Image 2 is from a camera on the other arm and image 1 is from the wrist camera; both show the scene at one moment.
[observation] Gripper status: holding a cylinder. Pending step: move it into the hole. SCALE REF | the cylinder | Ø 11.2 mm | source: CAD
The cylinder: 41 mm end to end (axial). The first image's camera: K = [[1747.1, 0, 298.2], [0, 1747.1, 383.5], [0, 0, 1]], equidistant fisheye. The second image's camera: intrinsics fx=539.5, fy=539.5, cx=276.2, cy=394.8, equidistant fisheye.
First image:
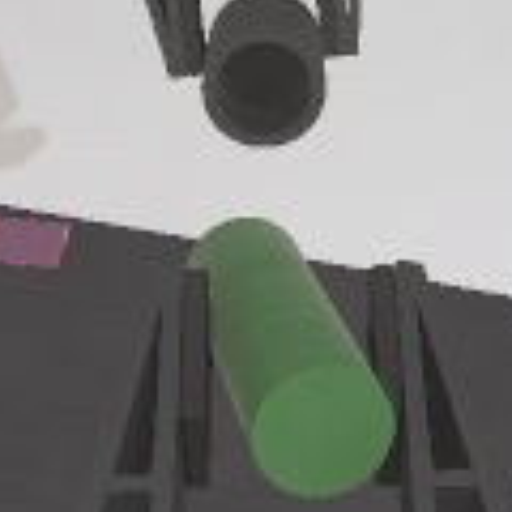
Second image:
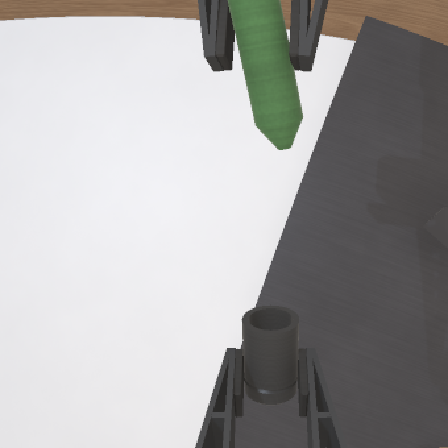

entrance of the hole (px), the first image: (263, 88)
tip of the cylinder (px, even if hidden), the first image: (231, 248)
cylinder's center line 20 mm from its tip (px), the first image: (271, 327)
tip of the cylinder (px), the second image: (284, 148)
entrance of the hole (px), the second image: (270, 319)
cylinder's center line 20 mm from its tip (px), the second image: (268, 66)
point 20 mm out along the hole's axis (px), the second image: (270, 248)
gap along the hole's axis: 44.4 mm
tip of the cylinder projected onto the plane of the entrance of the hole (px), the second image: (283, 312)
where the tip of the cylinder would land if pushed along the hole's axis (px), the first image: (240, 120)
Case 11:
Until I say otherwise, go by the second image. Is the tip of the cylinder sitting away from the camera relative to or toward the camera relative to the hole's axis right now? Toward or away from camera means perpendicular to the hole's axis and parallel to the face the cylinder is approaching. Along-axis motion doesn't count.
away
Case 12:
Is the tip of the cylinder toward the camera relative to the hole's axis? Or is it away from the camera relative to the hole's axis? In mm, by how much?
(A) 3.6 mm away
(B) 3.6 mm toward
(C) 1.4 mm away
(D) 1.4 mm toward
A
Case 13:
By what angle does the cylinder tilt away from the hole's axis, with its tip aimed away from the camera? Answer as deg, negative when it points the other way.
-1
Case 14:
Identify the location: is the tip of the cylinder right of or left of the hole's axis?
right
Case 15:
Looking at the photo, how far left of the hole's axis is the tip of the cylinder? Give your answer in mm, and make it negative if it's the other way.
-3.2
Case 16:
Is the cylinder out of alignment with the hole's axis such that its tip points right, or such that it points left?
right
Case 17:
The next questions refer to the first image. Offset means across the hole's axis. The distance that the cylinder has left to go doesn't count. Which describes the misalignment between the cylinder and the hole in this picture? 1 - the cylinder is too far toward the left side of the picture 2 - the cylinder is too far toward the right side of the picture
1
